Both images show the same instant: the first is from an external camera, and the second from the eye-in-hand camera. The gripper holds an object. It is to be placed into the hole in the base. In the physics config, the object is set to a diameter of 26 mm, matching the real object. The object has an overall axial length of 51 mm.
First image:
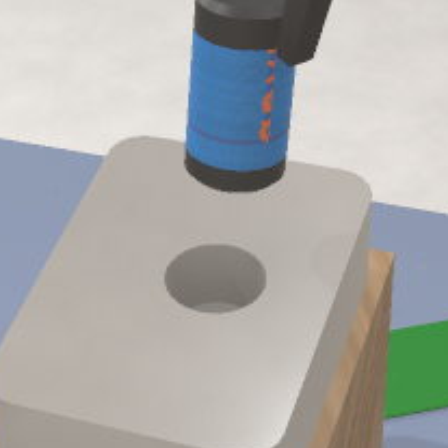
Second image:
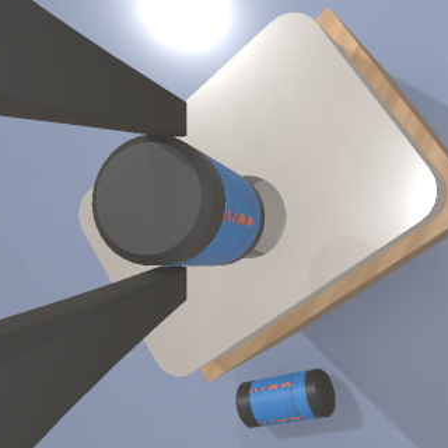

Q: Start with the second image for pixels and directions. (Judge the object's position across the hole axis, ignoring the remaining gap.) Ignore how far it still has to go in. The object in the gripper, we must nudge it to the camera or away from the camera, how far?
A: Away from the camera, 7 mm.
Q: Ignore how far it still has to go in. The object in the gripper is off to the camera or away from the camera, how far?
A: To the camera, 7 mm.
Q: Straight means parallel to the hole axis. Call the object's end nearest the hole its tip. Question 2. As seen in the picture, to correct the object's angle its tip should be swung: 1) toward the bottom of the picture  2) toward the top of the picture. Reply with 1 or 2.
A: 2
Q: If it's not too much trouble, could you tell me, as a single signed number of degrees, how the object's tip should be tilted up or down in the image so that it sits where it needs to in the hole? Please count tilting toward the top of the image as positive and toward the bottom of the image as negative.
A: +4.7°
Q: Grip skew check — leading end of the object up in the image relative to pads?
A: No
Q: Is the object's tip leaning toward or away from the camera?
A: It's leaning away from the camera.
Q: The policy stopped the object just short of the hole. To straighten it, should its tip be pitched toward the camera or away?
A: Its tip should be pitched toward the camera.
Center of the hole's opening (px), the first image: [215, 278]
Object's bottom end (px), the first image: [234, 171]
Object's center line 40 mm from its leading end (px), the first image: [245, 32]
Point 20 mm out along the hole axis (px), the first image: [214, 222]
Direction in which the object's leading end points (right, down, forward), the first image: [-0.01, 0.87, 0.50]
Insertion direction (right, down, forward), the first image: [0.09, 0.77, 0.63]
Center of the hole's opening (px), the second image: [246, 217]
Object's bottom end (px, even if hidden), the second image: [220, 218]
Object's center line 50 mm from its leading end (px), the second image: [149, 199]
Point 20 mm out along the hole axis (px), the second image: [220, 217]
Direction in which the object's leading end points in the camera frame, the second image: [0.32, 0.07, 0.94]
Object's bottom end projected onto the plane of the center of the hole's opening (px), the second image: [265, 217]
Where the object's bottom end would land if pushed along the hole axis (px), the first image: [235, 267]
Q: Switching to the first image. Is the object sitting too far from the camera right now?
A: Yes
